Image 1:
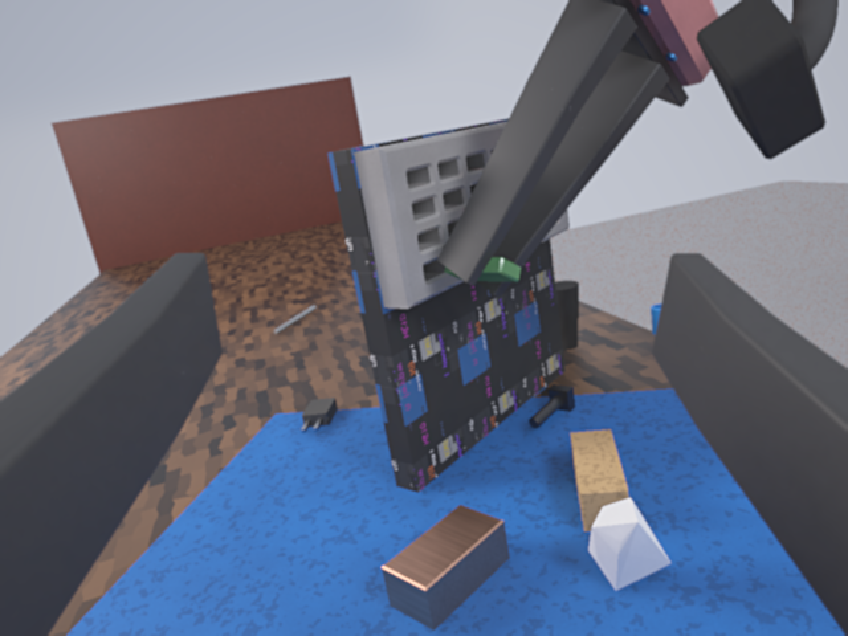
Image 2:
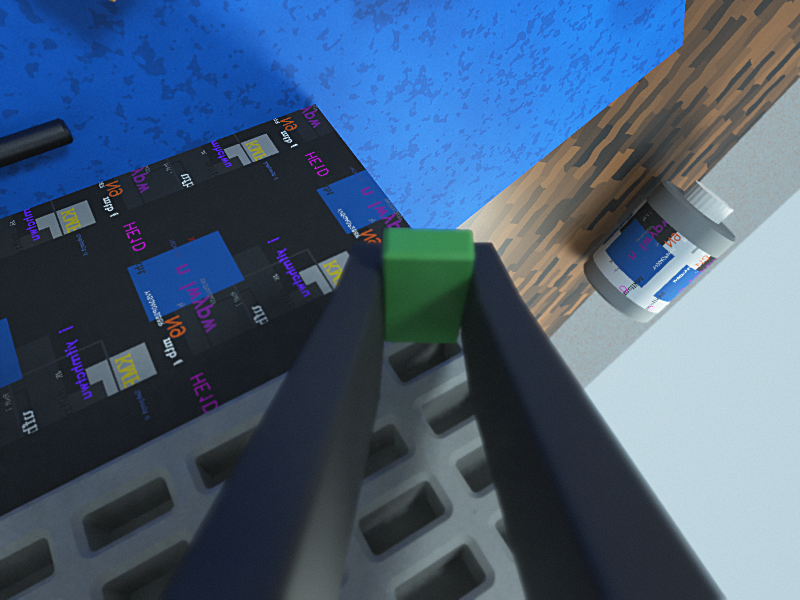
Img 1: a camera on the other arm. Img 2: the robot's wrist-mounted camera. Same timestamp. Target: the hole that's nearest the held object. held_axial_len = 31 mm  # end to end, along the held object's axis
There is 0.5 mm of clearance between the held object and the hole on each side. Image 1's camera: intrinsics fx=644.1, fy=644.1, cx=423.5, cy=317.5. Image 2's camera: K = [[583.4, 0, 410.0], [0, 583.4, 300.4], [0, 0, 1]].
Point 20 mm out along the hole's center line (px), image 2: x=428, y=304
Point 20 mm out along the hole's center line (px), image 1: x=471, y=269
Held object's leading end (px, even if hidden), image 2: x=420, y=330
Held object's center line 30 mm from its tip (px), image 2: x=428, y=242
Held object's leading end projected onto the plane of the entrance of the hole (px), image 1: x=438, y=269
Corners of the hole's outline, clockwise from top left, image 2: x=385, y=354, x=446, y=323, x=464, y=348, x=402, y=381

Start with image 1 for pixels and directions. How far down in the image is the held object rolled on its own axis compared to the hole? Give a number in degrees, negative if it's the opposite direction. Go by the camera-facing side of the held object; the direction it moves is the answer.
-31
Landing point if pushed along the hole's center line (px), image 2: x=419, y=352
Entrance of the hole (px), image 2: x=425, y=351
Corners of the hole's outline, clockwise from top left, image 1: x=424, y=265, x=445, y=256, x=448, y=272, x=426, y=282

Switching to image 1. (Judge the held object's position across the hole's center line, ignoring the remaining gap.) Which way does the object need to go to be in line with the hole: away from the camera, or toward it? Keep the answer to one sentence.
It needs to go toward the camera.

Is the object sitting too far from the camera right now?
Yes
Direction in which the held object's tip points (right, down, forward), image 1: [-0.76, -0.05, 0.65]
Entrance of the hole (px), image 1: x=436, y=269
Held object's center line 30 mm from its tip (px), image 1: x=510, y=269
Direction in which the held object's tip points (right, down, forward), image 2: [-0.03, 0.55, 0.84]
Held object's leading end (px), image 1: x=454, y=269

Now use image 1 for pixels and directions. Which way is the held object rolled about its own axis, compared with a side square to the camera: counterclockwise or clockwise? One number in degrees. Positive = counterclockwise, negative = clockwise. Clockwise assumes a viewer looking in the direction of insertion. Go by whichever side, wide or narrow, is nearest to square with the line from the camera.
-15

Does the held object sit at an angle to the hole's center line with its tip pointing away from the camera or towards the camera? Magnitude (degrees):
Away, 1°

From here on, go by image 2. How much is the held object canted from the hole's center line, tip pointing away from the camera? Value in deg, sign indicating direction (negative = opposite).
0

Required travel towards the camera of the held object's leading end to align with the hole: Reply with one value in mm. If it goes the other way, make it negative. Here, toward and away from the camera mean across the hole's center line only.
-0.2

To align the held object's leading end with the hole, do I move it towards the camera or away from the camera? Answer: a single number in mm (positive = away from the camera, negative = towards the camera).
0.2
